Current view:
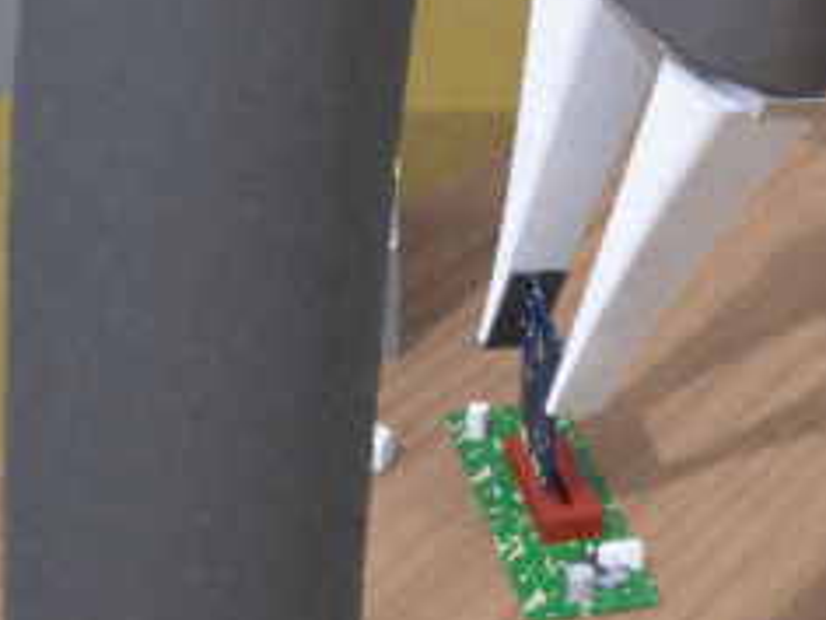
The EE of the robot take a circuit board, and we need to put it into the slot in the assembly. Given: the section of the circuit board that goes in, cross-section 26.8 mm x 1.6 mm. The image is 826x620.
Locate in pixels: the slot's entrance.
(554, 474)

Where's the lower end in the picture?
(534, 460)

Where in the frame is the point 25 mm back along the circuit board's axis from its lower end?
(538, 388)

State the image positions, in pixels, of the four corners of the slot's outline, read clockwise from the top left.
(534, 446), (546, 444), (574, 503), (561, 505)

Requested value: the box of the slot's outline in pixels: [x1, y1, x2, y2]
[534, 444, 574, 505]

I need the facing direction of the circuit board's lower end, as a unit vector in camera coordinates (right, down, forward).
[-0.09, 0.80, 0.59]

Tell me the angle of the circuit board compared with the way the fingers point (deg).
19.6

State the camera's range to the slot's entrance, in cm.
65.6 cm

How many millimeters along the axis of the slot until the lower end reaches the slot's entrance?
7.5 mm

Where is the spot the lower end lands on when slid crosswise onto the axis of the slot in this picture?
(554, 450)

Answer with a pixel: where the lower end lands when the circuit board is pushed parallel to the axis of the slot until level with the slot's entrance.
(533, 484)

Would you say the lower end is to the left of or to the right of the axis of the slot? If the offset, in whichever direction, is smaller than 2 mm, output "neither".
left

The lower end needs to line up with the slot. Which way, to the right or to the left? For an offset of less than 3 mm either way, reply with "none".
right

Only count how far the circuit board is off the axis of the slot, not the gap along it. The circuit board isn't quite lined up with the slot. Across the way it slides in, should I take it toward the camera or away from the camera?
away

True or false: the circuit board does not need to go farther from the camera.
False

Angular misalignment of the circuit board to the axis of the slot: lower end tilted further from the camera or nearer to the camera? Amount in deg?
9.9° further

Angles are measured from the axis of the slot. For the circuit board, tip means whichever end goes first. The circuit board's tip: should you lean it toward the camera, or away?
toward

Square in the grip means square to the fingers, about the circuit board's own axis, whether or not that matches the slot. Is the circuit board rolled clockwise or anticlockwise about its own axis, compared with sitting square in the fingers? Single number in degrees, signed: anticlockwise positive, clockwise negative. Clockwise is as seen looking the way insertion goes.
-17.3

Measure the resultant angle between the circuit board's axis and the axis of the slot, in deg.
10.0
